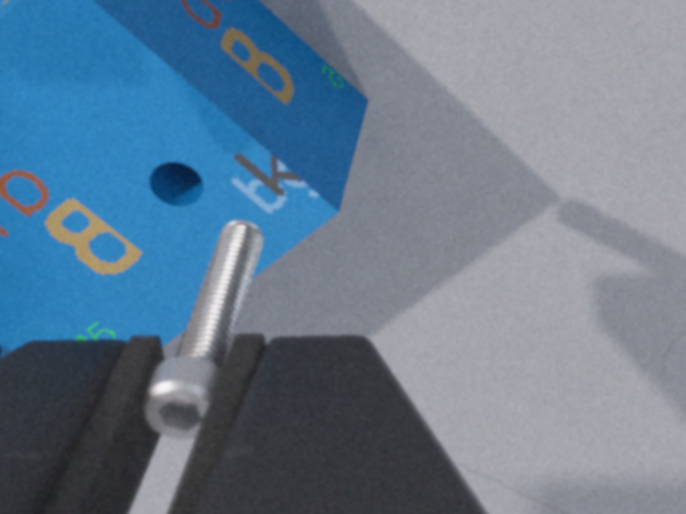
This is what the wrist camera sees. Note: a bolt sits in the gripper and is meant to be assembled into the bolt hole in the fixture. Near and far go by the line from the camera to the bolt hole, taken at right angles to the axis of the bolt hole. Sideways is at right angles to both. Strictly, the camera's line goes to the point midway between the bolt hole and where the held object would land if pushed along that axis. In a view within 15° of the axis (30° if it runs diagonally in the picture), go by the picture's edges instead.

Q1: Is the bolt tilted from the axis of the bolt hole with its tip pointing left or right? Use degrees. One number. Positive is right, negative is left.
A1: 0

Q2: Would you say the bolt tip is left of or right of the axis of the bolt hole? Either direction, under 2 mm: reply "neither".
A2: right

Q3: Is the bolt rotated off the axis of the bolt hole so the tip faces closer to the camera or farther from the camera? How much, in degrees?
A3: closer, 1°
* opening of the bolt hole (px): [176, 184]
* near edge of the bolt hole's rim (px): [184, 164]
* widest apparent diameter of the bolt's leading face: 44 px
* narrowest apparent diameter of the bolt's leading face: 34 px
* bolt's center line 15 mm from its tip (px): [190, 387]
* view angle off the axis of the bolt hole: 37°
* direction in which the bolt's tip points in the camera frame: [-0.02, -0.49, 0.87]
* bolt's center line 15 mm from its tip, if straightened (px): [189, 384]
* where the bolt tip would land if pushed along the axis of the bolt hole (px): [261, 185]
